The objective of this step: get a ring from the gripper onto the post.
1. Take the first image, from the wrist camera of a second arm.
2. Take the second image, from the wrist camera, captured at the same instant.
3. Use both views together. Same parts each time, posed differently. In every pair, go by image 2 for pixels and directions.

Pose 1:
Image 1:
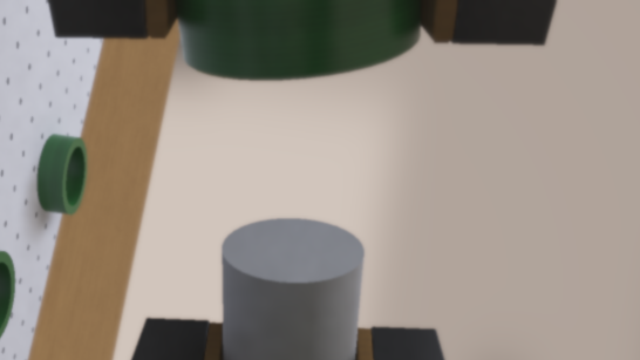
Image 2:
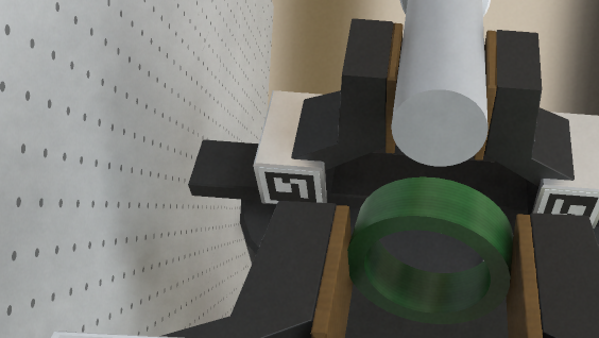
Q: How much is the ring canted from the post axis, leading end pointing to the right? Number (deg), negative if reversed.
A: 6

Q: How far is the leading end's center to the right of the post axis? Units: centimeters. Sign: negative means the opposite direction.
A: -0.01

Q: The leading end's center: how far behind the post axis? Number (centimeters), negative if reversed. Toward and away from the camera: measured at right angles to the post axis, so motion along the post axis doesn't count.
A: 0.19

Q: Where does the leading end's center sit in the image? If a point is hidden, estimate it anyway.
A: [434, 233]

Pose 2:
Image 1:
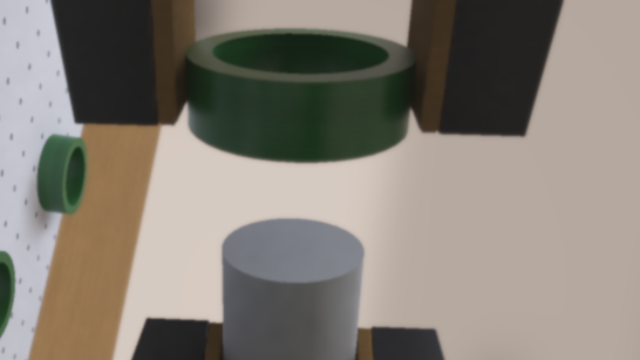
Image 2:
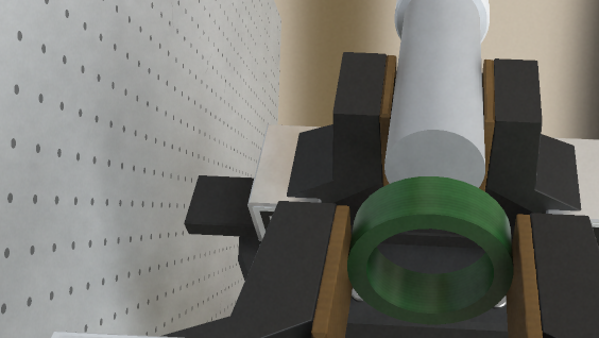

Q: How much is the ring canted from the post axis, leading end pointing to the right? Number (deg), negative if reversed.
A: 0

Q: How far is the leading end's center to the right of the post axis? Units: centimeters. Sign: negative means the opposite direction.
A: 0.00

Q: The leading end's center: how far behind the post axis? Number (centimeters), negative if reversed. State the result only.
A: 0.00

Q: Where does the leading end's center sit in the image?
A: [431, 234]

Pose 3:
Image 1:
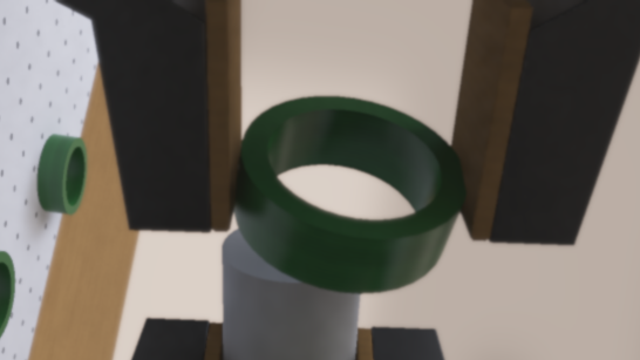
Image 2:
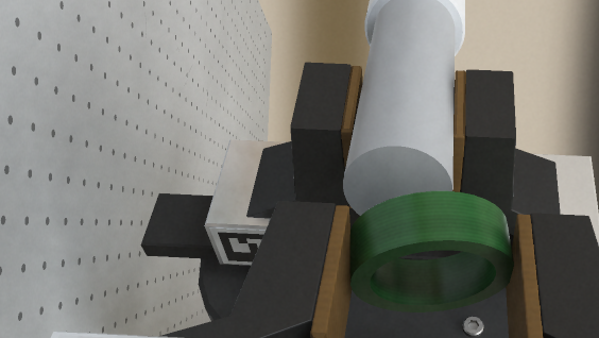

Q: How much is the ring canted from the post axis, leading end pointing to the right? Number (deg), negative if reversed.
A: -8

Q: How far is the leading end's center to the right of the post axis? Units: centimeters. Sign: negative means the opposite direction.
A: 0.59

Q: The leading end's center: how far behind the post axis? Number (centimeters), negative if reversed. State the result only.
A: 0.35

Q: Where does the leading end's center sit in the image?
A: [428, 232]
